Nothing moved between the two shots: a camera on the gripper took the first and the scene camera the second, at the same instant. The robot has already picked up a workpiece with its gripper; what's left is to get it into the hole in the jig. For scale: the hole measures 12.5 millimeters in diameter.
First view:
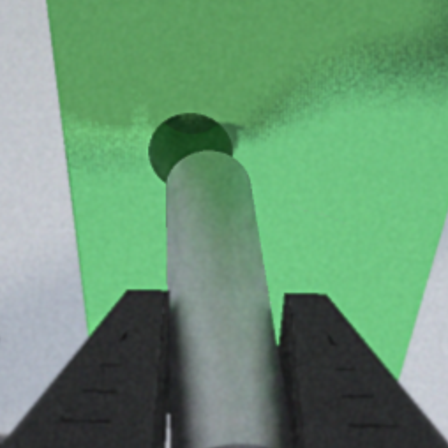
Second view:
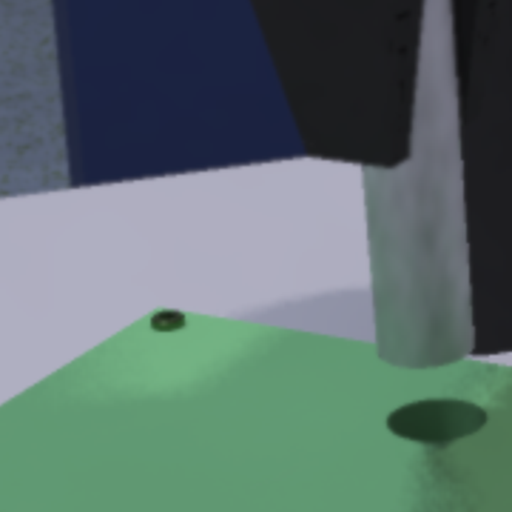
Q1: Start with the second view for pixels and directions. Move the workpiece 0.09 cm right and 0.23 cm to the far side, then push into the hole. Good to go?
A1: Yes. It's already straight, so go ahead.
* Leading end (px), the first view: (208,190)
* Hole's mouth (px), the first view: (190,153)
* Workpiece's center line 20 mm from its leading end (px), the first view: (216,280)
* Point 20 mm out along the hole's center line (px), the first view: (190,230)
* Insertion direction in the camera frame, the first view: [-0.03, -0.72, 0.69]
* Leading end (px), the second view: (425,347)
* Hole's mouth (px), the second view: (436,419)
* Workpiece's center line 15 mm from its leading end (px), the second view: (416,232)
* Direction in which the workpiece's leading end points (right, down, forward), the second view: [0.03, 0.93, 0.36]
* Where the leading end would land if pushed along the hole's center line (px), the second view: (429,428)
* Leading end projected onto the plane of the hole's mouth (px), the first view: (207,152)
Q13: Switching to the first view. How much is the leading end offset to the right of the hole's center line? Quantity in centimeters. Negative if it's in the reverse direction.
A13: 0.25
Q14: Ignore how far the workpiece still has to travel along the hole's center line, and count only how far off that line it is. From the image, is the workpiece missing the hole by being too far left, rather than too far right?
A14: No
